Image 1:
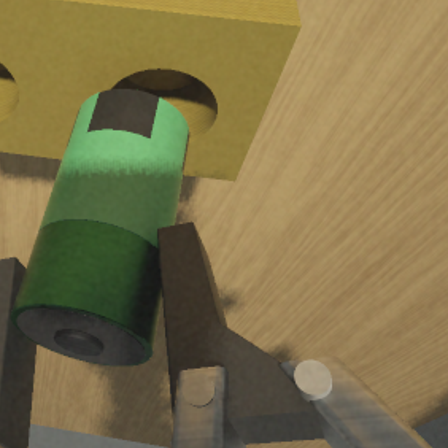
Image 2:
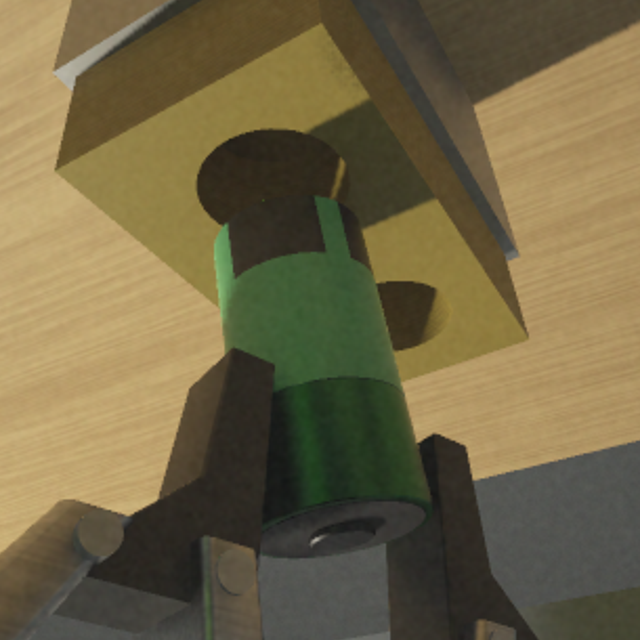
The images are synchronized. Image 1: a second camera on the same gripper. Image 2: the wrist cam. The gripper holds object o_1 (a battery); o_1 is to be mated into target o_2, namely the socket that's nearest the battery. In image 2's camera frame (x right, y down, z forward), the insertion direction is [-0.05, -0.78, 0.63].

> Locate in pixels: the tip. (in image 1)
[132, 128]

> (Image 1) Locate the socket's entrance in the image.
[160, 111]

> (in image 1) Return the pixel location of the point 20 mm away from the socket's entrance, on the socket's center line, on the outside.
[156, 177]

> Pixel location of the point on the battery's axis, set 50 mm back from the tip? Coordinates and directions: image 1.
[79, 339]

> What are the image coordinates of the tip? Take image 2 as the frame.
[288, 243]

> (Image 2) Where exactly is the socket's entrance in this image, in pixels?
[273, 188]

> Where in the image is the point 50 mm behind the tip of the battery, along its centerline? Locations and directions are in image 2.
[341, 531]

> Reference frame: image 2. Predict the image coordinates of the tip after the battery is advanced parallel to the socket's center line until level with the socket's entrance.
[286, 211]

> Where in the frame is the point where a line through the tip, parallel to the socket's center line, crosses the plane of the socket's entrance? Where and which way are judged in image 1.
[134, 104]

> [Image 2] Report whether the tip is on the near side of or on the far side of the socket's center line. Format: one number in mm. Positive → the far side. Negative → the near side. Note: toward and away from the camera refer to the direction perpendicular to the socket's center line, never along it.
6.0

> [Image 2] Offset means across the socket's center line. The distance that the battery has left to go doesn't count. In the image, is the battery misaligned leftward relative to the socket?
No

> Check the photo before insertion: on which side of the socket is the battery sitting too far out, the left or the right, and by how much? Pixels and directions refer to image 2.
The right, 2.1 mm

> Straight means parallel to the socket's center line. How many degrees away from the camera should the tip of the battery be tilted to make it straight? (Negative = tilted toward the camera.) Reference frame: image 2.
4.2°

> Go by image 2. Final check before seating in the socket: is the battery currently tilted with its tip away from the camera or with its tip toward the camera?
It is tilted with its tip 4.2° toward the camera.

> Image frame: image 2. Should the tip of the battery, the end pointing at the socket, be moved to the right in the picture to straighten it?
Yes

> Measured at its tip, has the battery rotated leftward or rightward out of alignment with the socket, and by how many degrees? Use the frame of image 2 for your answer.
Leftward, 6.0°

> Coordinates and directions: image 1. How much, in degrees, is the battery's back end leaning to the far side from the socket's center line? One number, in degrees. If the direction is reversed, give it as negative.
2.5

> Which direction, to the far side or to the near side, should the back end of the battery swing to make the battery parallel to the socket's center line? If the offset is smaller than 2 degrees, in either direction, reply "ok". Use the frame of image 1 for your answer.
Near side
